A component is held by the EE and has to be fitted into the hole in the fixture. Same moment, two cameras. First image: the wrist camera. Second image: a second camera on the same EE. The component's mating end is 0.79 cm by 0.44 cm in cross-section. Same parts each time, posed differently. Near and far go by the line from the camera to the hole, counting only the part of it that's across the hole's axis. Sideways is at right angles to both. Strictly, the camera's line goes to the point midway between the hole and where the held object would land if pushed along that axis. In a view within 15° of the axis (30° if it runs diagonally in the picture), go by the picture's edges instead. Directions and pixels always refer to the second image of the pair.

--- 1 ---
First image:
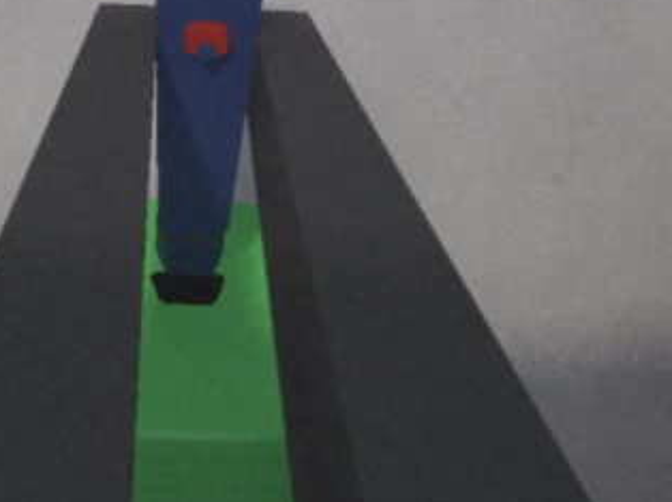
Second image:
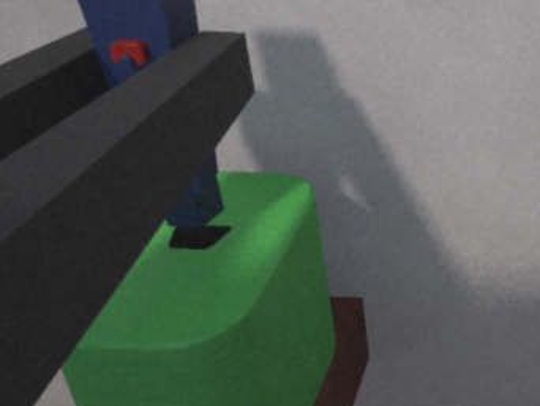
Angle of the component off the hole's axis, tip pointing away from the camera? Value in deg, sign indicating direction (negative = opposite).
0
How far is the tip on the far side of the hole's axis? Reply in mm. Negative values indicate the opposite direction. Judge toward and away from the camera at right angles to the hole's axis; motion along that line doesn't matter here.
0
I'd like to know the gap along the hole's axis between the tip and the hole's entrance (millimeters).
4

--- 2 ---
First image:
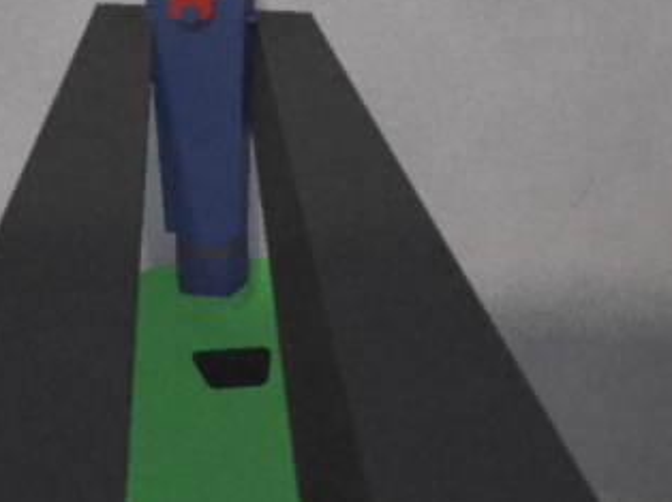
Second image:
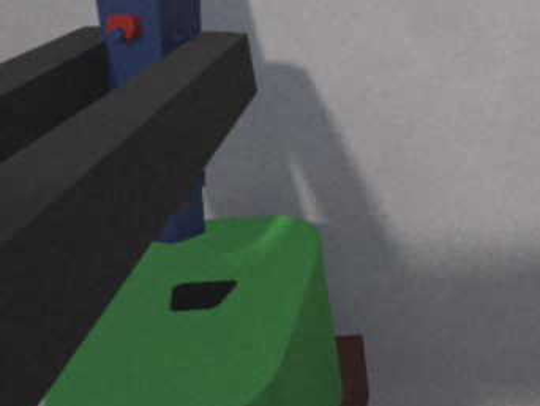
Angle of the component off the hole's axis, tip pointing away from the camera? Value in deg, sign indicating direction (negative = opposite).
-17
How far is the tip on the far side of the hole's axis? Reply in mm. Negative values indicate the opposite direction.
3
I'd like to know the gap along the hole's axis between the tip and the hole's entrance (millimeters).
9

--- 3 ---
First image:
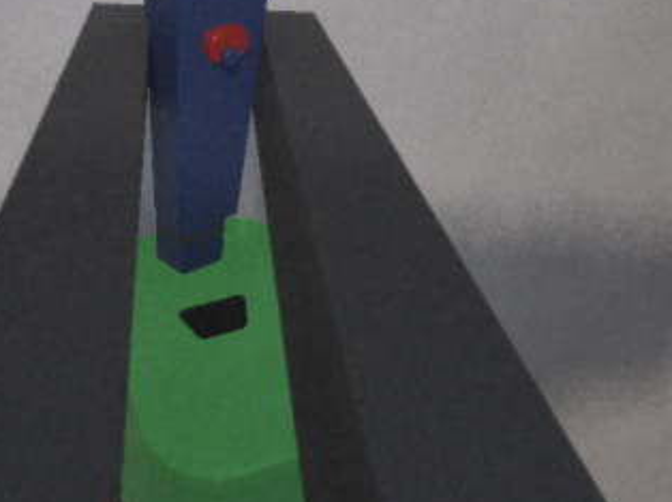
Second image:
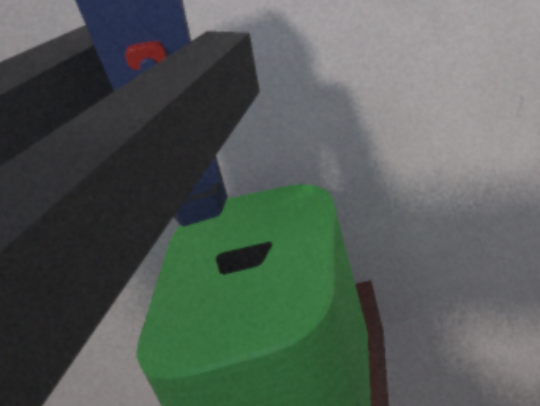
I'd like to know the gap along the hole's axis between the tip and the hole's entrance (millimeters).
12

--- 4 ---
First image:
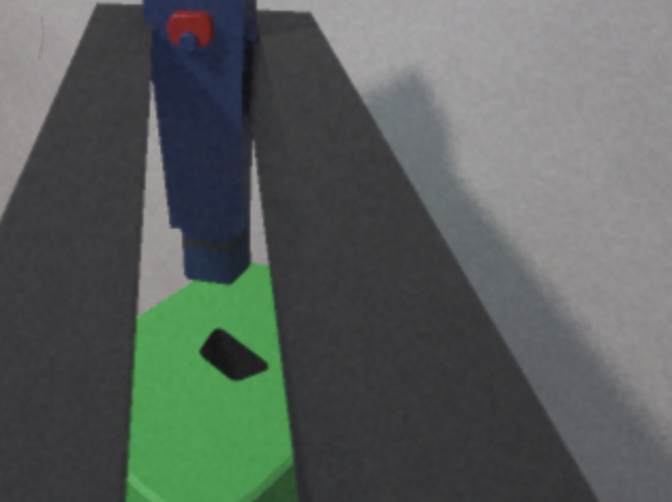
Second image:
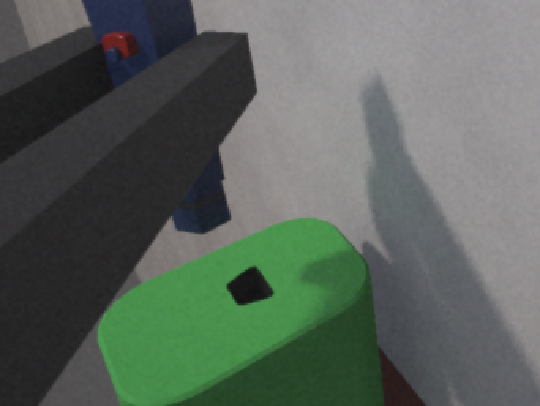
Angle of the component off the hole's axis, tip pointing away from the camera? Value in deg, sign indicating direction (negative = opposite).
-7
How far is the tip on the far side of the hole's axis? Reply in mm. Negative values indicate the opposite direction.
-1
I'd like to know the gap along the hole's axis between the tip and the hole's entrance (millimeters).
16

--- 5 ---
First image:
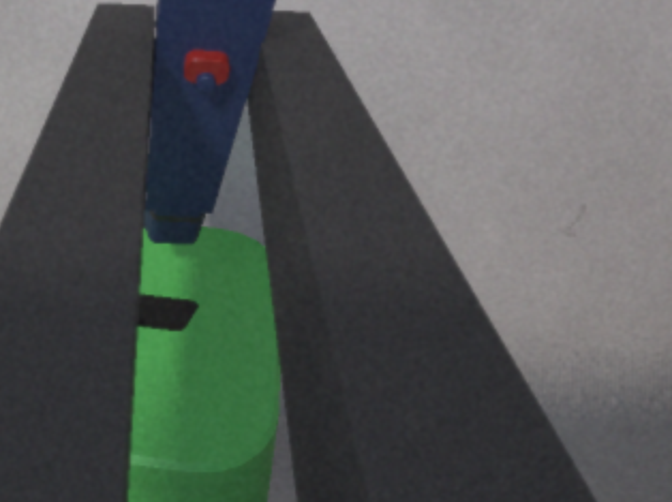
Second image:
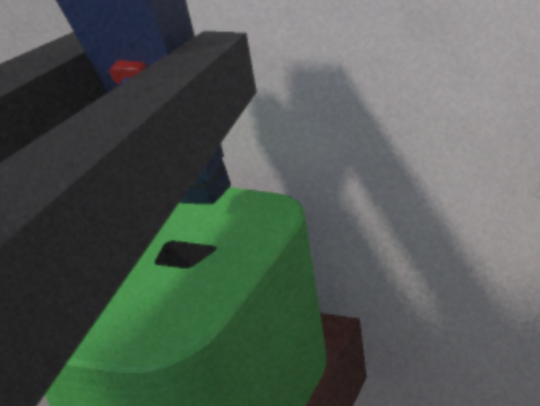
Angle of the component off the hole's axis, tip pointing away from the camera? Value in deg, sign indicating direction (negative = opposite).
14
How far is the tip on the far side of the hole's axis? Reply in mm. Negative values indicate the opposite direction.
4
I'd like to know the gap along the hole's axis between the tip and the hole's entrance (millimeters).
7

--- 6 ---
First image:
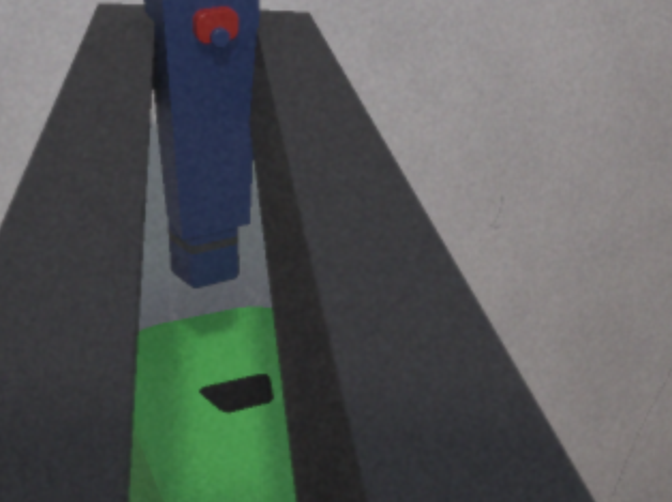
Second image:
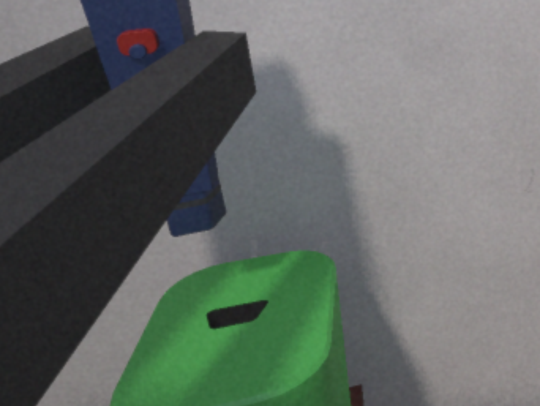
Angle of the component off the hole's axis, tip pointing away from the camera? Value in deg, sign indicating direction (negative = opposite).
4
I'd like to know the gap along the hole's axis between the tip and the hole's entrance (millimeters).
16
